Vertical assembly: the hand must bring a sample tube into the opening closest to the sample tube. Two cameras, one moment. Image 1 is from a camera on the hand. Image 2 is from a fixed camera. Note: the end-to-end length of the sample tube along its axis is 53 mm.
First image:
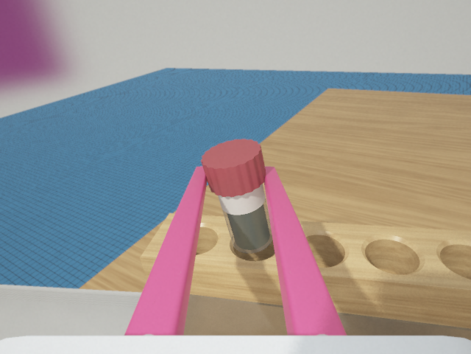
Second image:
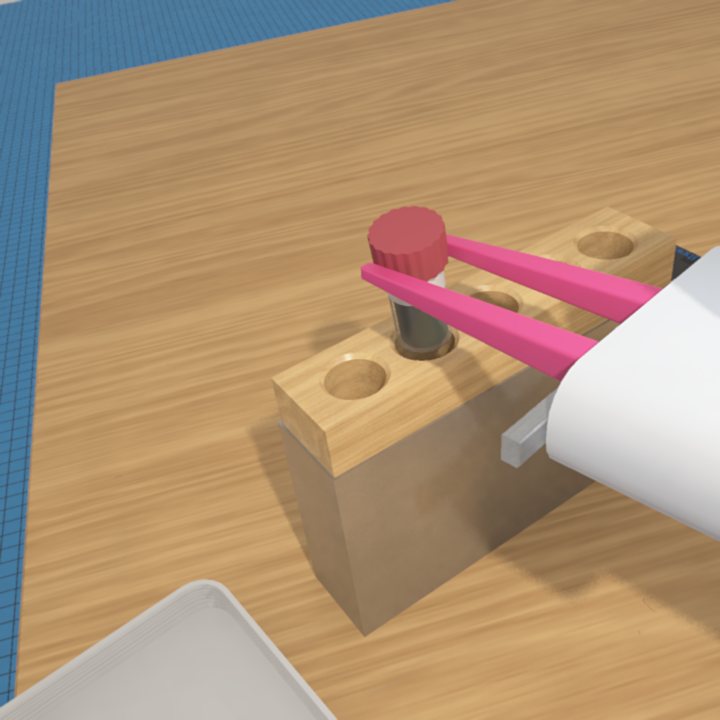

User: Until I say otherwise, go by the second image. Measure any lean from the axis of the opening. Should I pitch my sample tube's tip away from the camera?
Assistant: No.

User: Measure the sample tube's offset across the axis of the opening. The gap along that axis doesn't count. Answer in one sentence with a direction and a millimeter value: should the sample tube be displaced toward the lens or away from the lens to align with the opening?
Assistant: It should be displaced 2.0 mm away from the lens.

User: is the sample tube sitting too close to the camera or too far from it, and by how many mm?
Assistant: too close to the camera, 2.0 mm

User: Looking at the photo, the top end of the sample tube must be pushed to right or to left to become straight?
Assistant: right

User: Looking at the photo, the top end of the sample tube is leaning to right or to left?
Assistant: left
